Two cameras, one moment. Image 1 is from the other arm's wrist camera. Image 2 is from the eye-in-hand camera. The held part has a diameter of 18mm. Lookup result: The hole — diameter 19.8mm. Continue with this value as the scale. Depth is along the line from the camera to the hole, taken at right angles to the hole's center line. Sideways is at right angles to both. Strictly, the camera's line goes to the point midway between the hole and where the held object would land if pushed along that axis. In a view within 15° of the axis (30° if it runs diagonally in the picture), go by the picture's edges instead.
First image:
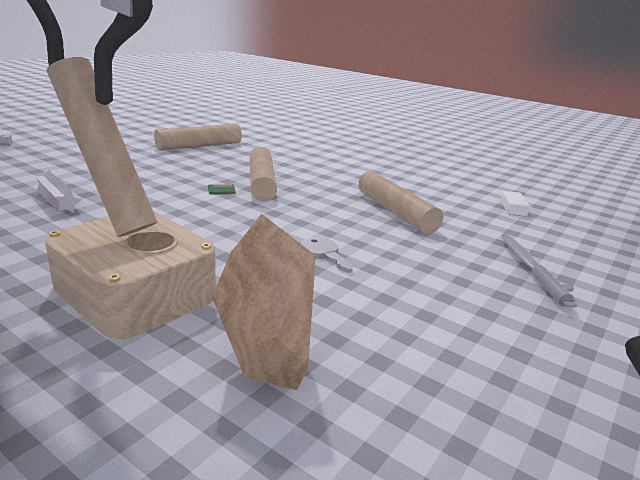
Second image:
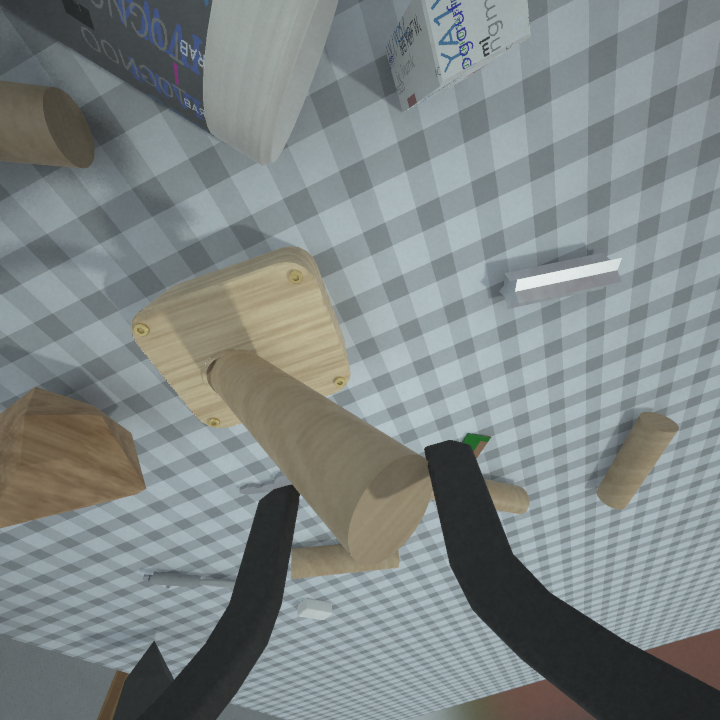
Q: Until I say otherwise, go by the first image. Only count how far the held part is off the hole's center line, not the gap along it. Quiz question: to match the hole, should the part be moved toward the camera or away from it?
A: Toward it
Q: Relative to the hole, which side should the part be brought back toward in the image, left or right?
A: Right
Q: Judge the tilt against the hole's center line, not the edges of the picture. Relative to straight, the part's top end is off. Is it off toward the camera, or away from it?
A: away
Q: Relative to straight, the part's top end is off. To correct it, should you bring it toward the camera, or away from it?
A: toward
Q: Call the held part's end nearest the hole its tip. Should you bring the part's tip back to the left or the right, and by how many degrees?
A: The left, 17.2°
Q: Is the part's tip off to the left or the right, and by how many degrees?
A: The right, 17.2°
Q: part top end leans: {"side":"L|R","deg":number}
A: {"side":"L","deg":17.2}
